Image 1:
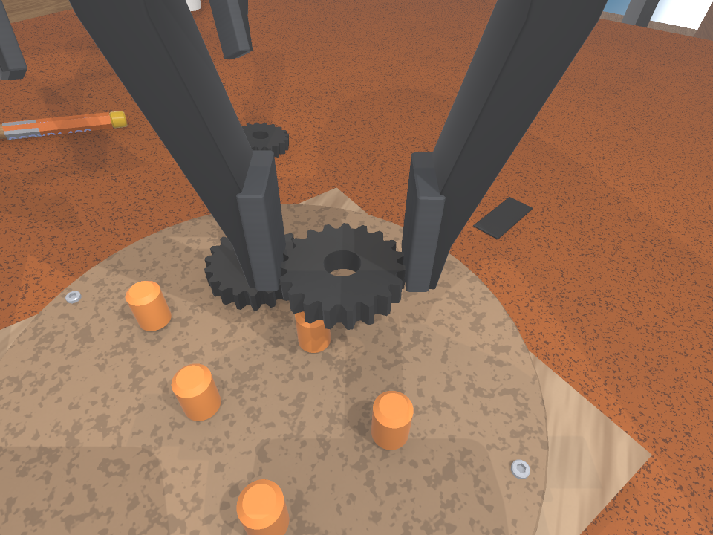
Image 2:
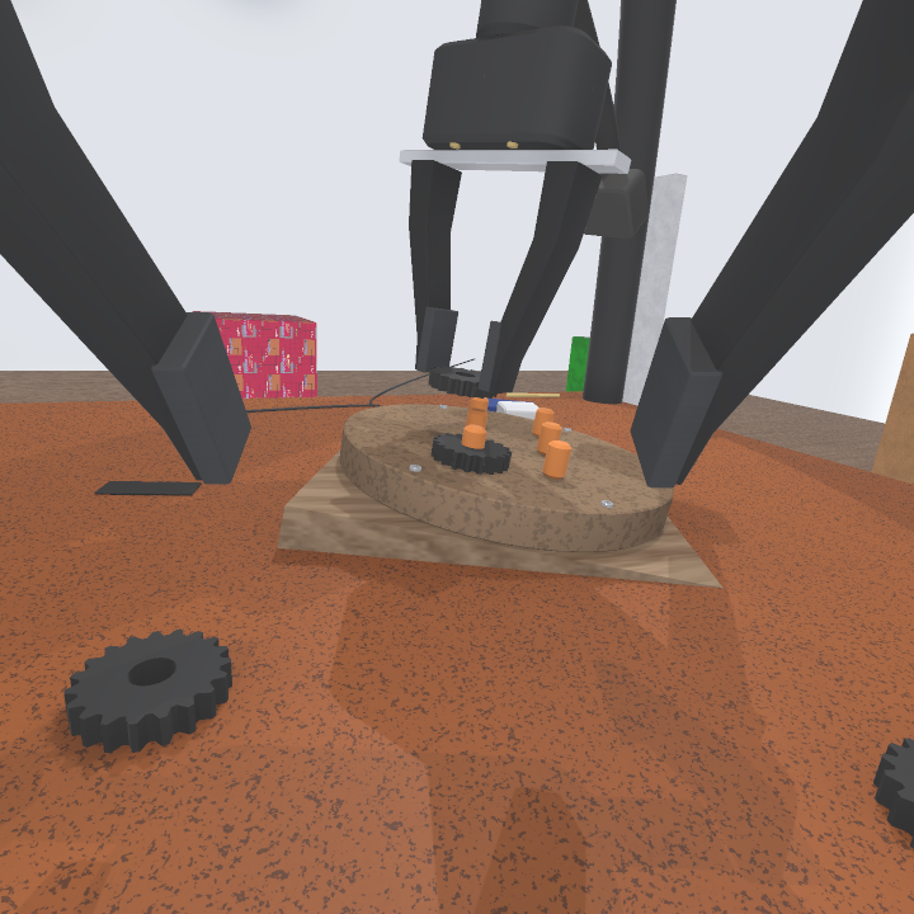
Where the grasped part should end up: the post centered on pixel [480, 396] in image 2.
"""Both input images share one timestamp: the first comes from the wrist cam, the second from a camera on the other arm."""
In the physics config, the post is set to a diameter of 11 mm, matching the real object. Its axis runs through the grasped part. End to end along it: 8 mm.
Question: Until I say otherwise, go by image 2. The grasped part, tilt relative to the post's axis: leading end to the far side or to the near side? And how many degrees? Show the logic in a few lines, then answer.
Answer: If it were straight, the grasped part would be seen about 80° from end-on
It's seen about 78° from end-on
Its back end leans 80 - 78 = 2° to the near side, so its leading end points to the far side
Answer: Far side, 2 degrees

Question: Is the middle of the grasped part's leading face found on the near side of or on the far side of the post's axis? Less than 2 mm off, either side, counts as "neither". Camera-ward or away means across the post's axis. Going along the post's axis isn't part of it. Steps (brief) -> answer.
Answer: Image 2: leading end at (462, 389), post at (480, 396)
Image 1: leading end at (342, 281), post at (393, 406)
Let g be the gap along the axis, d the offset away from image 2's camera, and s the offset to the right in image 2
s ≈ -10.7 mm
In image 2 it looks 2.5 mm out along the axis: 0.98 g + 0.18 d = 2.5
In image 1 it looks -20.8 mm across the axis (right is positive): 0.74 d - 0.68 s = -20.8
Solving: g = 9.5 mm, d = -37.9 mm
Answer: Near side
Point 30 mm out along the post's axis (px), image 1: (402, 340)
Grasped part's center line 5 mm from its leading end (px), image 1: (342, 270)
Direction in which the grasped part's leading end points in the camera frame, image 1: [0.00, 0.72, 0.69]
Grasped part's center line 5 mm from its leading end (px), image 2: (464, 380)
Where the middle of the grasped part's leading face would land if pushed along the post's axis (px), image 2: (459, 405)
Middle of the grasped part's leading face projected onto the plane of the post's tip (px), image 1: (343, 301)

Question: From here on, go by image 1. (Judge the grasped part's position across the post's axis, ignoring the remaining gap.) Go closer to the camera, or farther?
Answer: Closer.

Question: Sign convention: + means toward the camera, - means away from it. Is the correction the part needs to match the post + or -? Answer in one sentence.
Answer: The correction is +.
